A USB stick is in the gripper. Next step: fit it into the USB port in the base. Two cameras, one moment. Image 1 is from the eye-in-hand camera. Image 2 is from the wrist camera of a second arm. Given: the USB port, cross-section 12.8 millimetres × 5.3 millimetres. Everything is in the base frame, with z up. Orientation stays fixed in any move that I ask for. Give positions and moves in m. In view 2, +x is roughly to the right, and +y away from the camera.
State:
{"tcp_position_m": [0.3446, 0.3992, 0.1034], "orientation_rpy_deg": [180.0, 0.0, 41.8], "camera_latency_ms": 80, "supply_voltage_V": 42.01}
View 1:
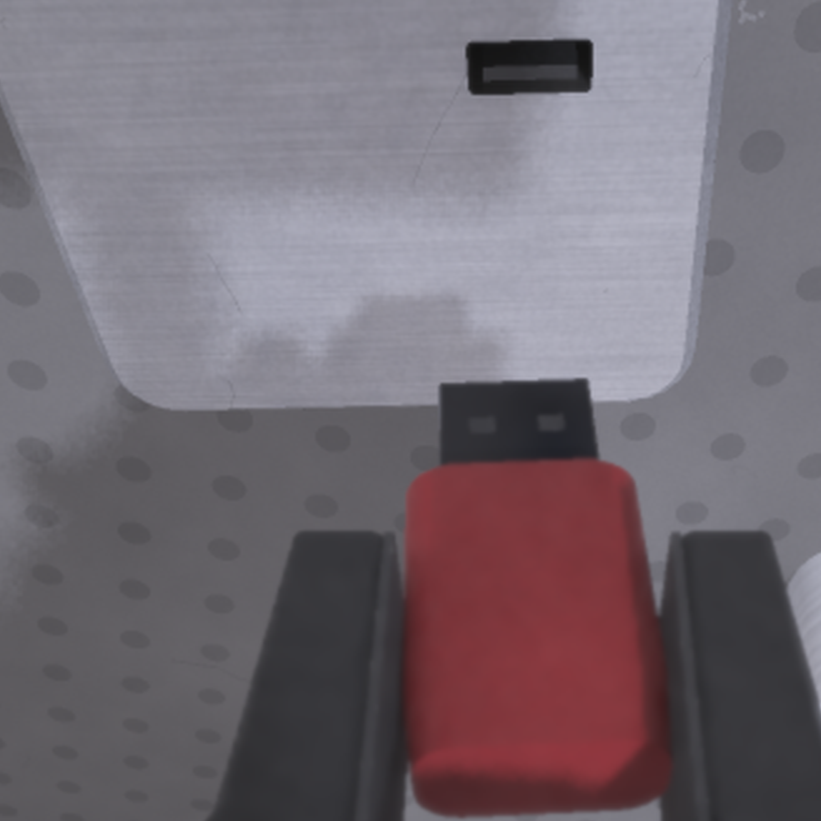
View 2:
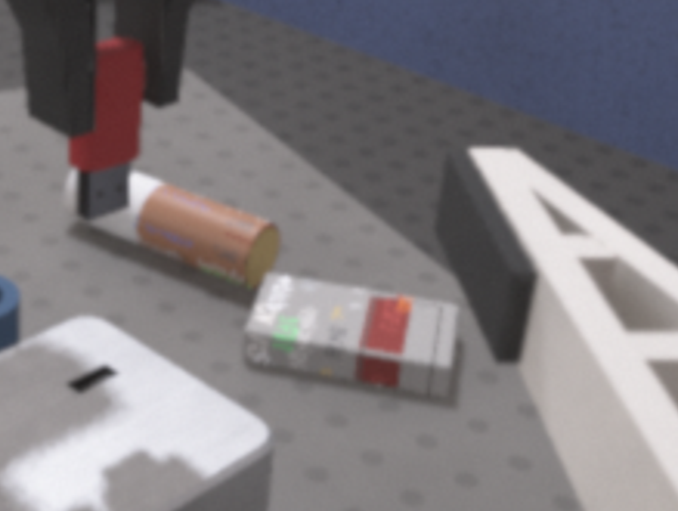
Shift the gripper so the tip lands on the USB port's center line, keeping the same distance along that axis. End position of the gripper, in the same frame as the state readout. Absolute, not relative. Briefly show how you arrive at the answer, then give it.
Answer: Now at [0.3446, 0.3992, 0.1034]
Move by [-0.0016, 0.0036, 0.0000]
x: 0.3446 - 0.0016 = 0.3430
y: 0.3992 + 0.0036 = 0.4028
z: 0.1034 + 0.0000 = 0.1034
=> [0.3430, 0.4028, 0.1034]
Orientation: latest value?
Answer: [180.0, 0.0, 41.8]
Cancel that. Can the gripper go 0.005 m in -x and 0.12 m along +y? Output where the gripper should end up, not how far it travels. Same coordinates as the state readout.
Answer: [0.3396, 0.5192, 0.1034]
